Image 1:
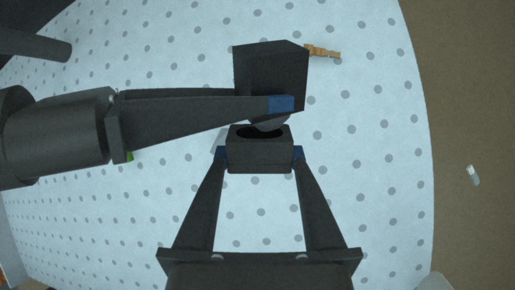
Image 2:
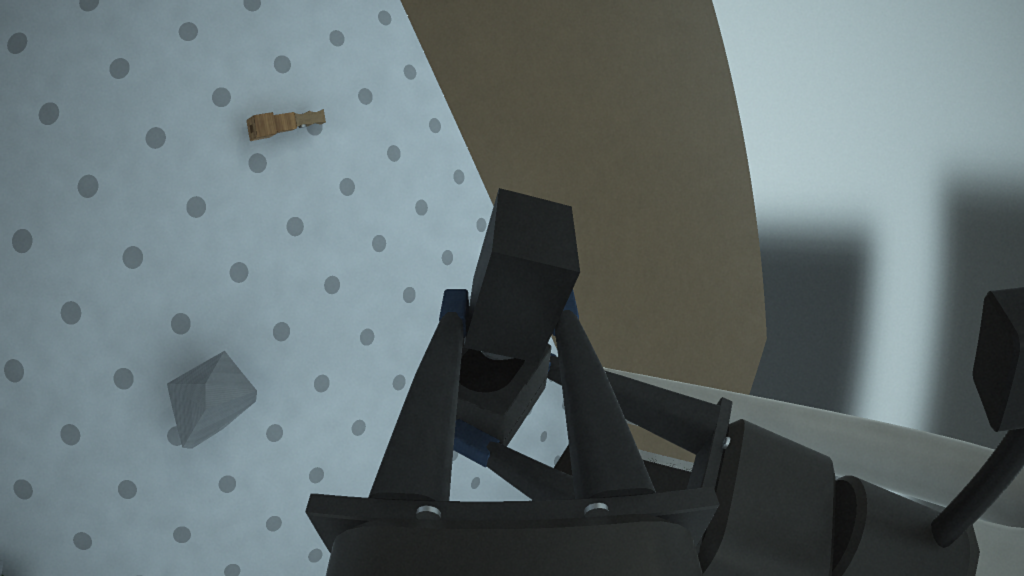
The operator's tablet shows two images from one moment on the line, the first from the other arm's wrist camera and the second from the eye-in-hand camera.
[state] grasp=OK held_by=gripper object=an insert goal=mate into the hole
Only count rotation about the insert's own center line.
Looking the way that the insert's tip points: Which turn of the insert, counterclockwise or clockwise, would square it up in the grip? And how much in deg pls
3 deg counterclockwise
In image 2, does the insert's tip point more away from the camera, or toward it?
Away
